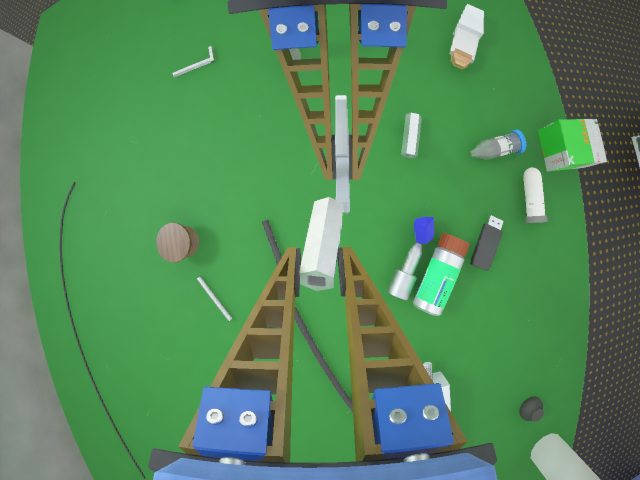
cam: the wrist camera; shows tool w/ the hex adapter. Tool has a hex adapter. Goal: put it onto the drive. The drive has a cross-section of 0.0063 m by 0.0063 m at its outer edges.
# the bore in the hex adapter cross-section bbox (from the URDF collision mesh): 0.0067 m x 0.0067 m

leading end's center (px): [329, 208]
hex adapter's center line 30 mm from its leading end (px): [319, 263]
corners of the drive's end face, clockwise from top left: [336, 205], [348, 205], [348, 213], [337, 213]
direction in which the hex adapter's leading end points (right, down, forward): [0.15, -0.78, 0.60]
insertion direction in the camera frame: [0.05, -0.76, 0.65]
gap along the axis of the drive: 1.8 mm
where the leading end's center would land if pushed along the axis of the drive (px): [329, 205]
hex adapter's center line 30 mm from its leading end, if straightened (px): [326, 261]
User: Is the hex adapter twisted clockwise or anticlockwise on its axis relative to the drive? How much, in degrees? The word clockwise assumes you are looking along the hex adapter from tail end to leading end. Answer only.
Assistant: clockwise, 3°
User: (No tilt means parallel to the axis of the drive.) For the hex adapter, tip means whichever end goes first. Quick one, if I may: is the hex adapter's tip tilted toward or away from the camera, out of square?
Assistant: Toward
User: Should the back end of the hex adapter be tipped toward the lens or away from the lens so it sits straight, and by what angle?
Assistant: Toward the lens, 3°
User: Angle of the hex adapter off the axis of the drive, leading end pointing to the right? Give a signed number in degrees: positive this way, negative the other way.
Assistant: 6
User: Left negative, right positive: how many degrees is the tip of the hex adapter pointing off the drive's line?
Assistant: 6°
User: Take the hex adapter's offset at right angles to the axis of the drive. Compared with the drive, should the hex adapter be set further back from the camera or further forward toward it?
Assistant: Further back
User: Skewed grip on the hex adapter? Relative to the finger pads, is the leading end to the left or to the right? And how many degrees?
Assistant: right, 9°
